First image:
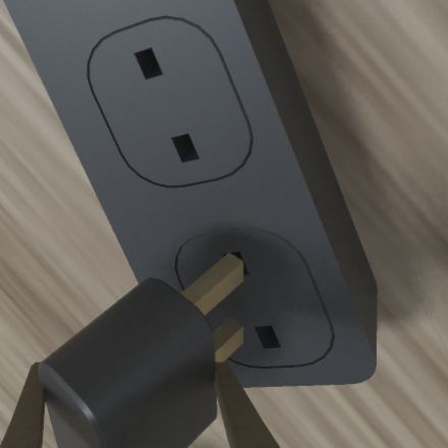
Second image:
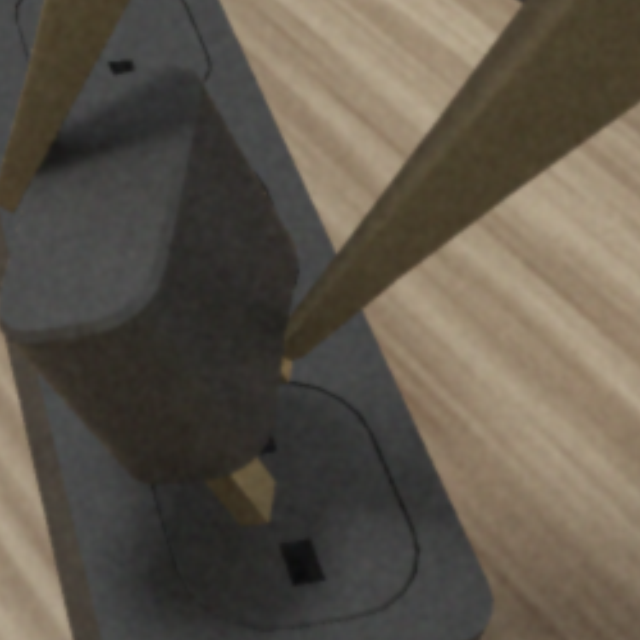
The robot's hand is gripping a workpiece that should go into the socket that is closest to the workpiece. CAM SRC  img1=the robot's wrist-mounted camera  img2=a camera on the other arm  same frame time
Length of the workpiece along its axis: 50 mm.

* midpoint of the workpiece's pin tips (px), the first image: [237, 298]
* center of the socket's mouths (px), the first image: [252, 301]
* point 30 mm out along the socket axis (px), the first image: [227, 396]
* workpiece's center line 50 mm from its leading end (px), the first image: [76, 444]
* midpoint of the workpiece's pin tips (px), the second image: [269, 434]
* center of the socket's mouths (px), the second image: [278, 496]
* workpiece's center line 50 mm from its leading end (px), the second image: [96, 191]
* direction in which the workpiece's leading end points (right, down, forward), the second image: [0.45, 0.52, 0.73]
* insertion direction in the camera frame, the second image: [-0.05, 0.64, 0.77]
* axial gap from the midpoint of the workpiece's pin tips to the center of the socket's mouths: 6.2 mm
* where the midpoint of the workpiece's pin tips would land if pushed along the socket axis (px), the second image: [264, 463]
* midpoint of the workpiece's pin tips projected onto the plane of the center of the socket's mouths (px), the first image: [242, 281]
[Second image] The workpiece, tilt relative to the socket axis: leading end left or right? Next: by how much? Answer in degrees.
right, 28°
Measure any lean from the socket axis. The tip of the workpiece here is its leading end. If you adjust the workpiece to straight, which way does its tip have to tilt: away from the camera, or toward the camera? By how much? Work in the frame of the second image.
Toward the camera, 11 degrees
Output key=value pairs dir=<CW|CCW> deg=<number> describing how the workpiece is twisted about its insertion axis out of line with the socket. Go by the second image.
dir=CW deg=25
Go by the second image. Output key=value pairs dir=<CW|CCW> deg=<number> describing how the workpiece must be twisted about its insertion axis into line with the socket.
dir=CCW deg=25
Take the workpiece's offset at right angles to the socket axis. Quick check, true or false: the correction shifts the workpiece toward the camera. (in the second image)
True
